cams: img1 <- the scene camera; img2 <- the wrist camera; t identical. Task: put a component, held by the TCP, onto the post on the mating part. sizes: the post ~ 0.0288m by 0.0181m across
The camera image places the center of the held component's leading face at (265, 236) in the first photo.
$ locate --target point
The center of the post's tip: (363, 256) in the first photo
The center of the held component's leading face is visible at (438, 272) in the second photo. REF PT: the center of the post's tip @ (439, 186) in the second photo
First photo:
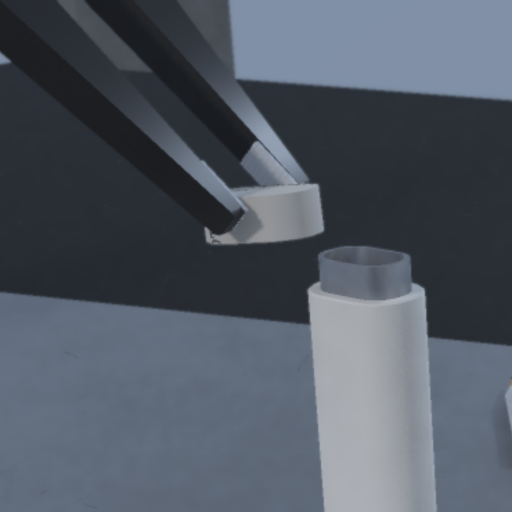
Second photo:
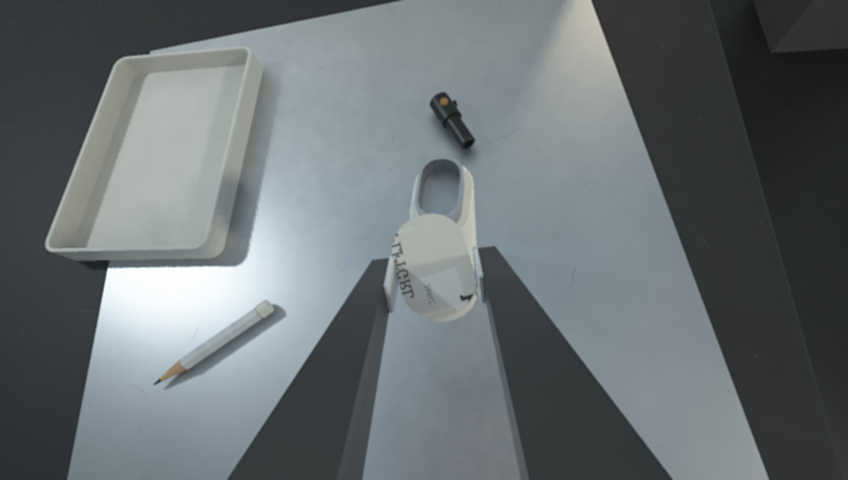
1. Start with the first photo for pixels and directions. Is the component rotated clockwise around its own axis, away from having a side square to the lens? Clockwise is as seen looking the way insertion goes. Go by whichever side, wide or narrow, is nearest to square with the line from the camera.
yes
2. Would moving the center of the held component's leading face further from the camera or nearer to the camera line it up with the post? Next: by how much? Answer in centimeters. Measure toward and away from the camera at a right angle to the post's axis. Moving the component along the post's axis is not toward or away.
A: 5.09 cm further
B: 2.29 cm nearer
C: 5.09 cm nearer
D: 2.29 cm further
B
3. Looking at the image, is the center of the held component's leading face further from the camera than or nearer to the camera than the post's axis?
further
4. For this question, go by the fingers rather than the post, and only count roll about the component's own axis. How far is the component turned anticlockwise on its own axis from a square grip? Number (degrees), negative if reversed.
10
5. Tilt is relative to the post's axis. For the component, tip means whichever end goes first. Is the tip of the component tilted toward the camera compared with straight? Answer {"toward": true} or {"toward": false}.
{"toward": true}
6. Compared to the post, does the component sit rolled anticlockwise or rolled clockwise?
anticlockwise
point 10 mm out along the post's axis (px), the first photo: (361, 222)
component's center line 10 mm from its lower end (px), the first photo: (261, 203)
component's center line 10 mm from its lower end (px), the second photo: (434, 266)
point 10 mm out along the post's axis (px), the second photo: (436, 173)
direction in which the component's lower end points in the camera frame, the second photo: [0.18, 0.27, 0.95]
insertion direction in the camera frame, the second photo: [0.13, 0.37, 0.92]
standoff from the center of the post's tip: 0.23 cm
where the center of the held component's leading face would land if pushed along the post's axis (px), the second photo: (439, 274)
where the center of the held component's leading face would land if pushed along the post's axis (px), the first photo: (266, 243)
